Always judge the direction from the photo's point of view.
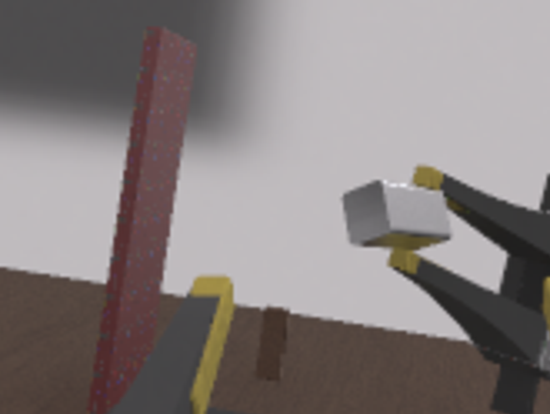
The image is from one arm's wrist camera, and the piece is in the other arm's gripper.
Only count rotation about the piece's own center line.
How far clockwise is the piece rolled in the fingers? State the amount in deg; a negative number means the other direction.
-25
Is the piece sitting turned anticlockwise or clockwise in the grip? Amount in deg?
25 degrees anticlockwise
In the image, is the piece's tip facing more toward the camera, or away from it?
toward
